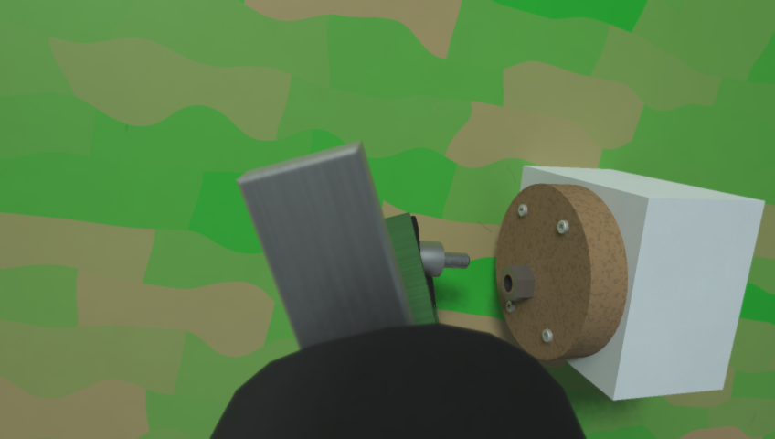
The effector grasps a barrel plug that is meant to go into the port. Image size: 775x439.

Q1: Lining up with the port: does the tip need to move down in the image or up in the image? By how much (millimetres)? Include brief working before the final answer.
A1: Tip at (467, 261), port at (508, 283)
Gap along the axis ≈ 17.3 mm
Pushed straight in, it lands at (512, 260)
Its miss has a component of 22.7 px up in the image
Scale that way ≈ 2.81 px/mm
Offset = 22.7 / 2.81 = 8.1 mm
Answer: Down, 8.1 mm
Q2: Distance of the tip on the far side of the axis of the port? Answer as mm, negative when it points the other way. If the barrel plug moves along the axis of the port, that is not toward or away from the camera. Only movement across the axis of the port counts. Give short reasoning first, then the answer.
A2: Tip at (467, 261), port at (508, 283)
Gap along the axis ≈ 17.3 mm
Pushed straight in, it lands at (512, 260)
Its miss has a component of 5.3 px toward the camera
Scale that way ≈ 1.36 px/mm
Offset = 5.3 / 1.36 = 3.9 mm
Answer: -3.9
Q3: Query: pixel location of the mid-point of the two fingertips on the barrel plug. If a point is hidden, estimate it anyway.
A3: (408, 253)
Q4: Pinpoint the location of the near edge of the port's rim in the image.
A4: (512, 283)
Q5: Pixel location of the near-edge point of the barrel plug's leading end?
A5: (469, 260)
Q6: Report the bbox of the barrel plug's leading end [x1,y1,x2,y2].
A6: [465, 255, 469, 266]
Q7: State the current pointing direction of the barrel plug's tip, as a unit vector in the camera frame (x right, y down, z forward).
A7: [0.95, 0.07, 0.29]
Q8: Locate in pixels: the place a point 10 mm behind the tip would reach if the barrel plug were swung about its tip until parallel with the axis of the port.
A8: (440, 261)
